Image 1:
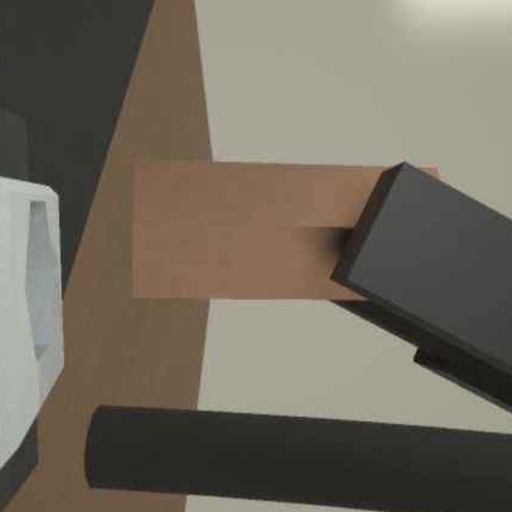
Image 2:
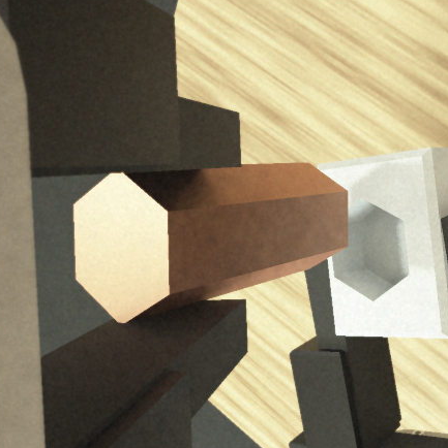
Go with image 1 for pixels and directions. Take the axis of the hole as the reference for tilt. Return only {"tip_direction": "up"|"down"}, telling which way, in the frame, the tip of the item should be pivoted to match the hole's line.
{"tip_direction": "down"}

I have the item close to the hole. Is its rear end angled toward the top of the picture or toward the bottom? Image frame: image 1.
Bottom

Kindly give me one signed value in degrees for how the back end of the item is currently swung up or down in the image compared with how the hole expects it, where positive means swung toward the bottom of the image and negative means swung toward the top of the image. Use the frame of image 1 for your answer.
+2.7°

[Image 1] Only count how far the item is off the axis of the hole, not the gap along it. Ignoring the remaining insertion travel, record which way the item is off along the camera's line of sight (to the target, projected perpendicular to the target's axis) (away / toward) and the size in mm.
Away, 12 mm

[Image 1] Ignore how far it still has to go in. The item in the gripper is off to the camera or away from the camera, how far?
Away from the camera, 12 mm.

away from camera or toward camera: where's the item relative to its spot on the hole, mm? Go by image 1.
away from camera, 12 mm

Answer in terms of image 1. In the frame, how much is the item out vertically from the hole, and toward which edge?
8 mm, toward the top edge

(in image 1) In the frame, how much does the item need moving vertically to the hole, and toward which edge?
8 mm, toward the bottom edge

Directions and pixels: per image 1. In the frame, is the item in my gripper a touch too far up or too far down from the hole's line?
up
